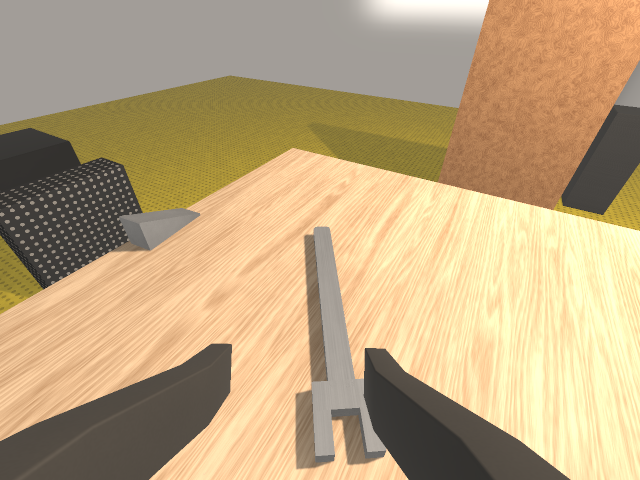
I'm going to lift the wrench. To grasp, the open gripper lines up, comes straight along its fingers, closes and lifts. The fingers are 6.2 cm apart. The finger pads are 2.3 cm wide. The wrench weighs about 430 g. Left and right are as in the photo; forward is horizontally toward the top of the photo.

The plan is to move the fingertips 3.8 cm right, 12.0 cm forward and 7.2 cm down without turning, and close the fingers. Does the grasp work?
Yes

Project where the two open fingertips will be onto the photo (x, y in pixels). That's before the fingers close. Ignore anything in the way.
[314, 287] and [381, 289]

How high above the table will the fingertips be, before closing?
1.0 cm
